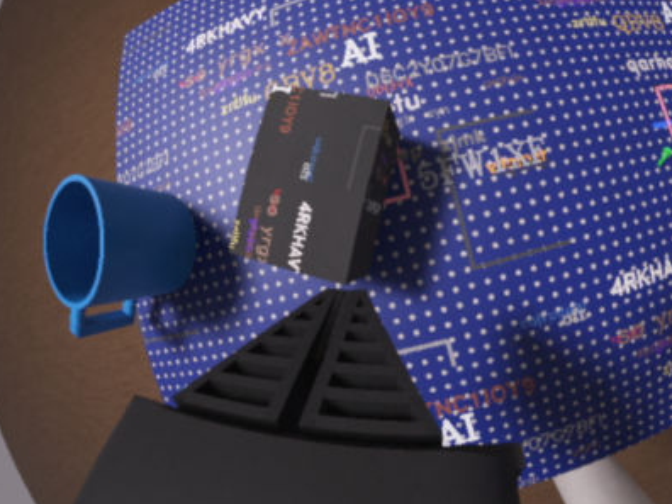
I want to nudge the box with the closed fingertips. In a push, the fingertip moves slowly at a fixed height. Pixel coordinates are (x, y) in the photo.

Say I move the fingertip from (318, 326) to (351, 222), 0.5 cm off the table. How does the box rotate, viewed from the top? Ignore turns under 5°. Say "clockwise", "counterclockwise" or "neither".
counterclockwise
